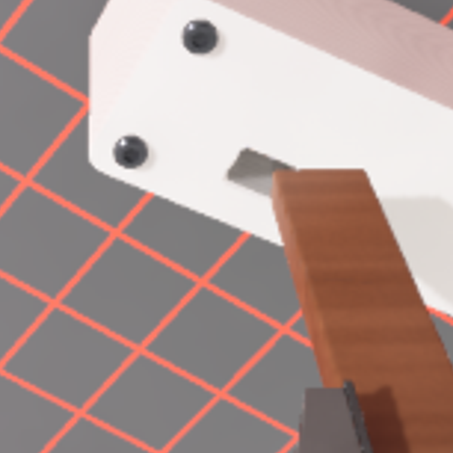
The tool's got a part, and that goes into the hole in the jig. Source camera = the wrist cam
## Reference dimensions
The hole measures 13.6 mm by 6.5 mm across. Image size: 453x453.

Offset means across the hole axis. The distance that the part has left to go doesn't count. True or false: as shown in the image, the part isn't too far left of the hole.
True

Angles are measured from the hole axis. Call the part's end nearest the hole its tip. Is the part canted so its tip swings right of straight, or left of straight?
Left

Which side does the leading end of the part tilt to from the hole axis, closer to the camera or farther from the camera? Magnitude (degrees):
2 degrees farther

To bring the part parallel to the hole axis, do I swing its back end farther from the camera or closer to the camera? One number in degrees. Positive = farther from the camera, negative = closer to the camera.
2

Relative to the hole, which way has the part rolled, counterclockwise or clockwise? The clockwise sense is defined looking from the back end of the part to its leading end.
Counterclockwise

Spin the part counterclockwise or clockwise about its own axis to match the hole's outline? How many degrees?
26 degrees clockwise

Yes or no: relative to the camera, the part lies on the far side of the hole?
No

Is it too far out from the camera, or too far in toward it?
Too far in toward the camera, 7.5 mm.
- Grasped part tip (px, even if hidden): (317, 185)
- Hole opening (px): (273, 181)
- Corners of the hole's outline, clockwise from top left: (244, 148), (322, 181), (300, 213), (223, 180)
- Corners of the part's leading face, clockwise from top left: (275, 170), (361, 169), (358, 199), (273, 200)
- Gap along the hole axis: 13.4 mm
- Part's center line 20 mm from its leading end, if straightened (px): (349, 285)
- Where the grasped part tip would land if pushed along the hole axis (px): (300, 131)
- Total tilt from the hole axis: 2 degrees
